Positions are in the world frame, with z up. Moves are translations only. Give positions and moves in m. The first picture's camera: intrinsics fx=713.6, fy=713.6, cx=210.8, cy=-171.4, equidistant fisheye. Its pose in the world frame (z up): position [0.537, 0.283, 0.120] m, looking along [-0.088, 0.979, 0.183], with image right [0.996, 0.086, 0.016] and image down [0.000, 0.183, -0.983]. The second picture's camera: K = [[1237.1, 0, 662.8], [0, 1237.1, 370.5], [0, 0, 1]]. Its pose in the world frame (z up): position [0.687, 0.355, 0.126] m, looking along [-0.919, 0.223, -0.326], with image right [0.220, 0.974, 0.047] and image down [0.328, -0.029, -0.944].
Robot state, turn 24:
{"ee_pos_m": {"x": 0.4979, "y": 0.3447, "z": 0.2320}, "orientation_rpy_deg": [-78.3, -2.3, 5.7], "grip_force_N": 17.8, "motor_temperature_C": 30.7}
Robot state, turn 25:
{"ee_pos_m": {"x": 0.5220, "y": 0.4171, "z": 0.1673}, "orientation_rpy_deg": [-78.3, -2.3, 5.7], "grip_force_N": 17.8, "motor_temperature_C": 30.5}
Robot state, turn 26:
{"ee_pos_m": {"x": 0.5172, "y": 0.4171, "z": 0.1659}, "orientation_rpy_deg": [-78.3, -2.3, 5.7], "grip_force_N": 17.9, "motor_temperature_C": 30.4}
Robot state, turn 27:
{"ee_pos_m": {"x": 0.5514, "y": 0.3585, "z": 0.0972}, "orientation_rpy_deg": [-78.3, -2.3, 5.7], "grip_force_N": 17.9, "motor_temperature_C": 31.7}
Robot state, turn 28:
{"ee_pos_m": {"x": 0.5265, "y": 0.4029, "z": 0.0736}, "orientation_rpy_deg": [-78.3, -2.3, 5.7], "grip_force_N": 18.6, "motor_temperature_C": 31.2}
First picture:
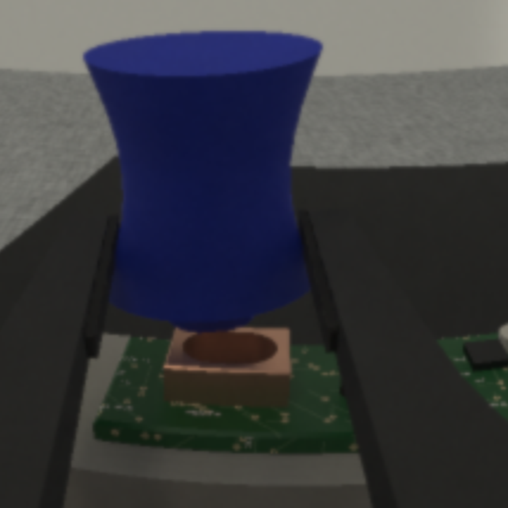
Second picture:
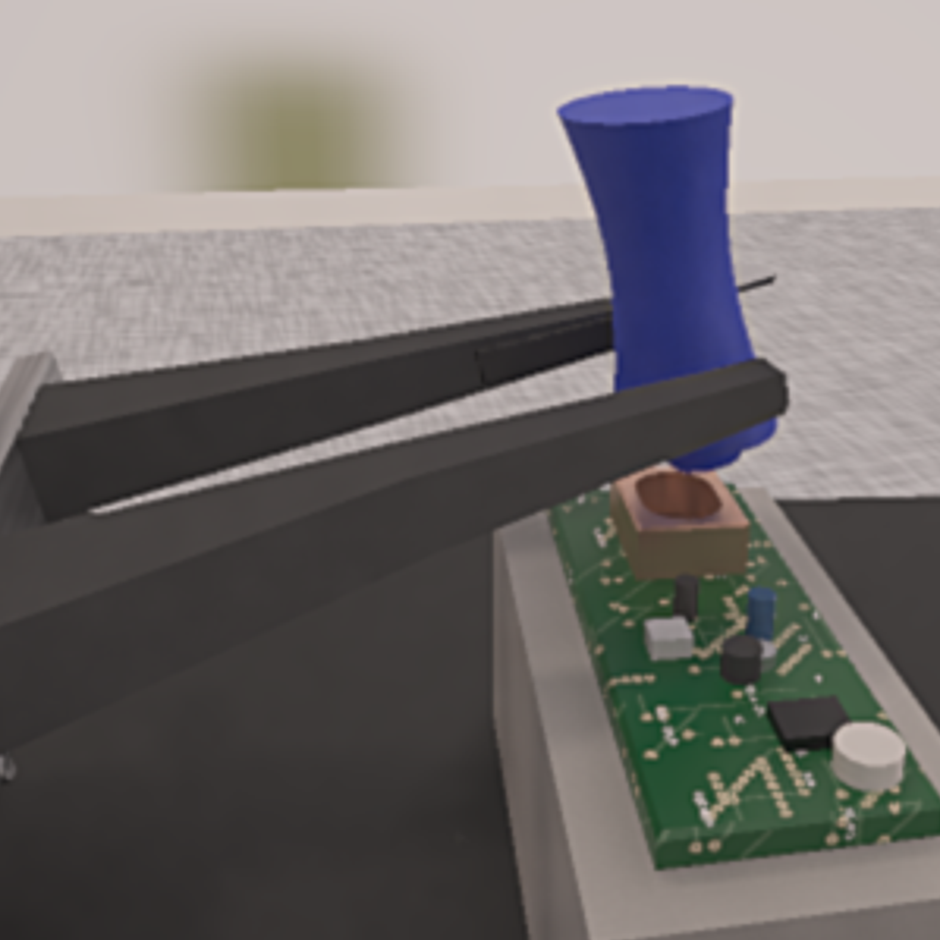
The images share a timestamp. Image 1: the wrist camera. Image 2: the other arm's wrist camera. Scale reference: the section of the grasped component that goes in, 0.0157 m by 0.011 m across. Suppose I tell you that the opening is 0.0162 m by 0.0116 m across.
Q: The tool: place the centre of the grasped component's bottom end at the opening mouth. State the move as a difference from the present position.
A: {"x": 0.0036, "y": -0.0038, "z": -0.0049}
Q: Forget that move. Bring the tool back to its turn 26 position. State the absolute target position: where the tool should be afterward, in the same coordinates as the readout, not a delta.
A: {"x": 0.5172, "y": 0.4171, "z": 0.1659}
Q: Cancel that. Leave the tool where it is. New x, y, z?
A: {"x": 0.5265, "y": 0.4029, "z": 0.0736}
